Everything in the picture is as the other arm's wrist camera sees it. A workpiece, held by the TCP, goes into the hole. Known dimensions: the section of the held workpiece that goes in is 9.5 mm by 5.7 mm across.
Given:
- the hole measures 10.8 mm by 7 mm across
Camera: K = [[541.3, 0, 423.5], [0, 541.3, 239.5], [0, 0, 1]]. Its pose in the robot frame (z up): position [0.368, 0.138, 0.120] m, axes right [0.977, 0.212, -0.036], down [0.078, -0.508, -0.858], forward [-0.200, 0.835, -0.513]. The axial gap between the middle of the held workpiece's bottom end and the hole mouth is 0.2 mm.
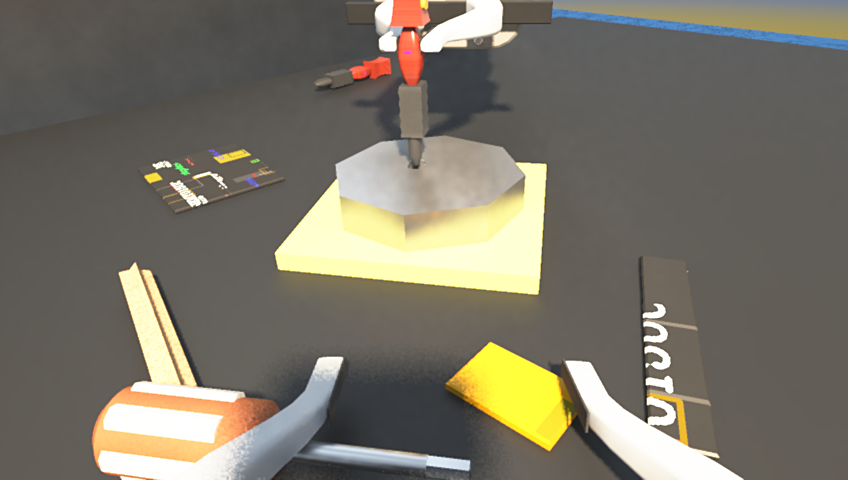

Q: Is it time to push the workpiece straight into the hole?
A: Yes. It's lined up and straight, so push it straight in.
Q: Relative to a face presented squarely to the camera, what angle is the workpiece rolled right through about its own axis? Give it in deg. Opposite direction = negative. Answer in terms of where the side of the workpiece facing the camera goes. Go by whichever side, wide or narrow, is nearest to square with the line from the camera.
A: -14
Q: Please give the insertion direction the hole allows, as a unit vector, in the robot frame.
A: [0.00, 0.00, -1.00]
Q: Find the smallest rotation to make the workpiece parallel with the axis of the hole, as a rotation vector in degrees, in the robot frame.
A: [0, 0, 0]
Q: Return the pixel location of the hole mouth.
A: (416, 163)
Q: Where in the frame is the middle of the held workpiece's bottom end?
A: (416, 163)
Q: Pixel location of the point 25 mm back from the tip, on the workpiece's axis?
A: (414, 108)
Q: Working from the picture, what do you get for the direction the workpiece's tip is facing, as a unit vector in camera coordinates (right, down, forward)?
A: [0.04, 0.86, 0.51]
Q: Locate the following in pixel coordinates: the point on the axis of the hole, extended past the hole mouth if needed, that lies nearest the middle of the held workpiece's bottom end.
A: (416, 163)
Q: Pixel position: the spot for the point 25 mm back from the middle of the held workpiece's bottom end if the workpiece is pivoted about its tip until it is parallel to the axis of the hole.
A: (413, 109)
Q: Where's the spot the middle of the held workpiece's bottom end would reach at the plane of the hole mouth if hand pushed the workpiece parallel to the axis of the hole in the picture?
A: (416, 163)
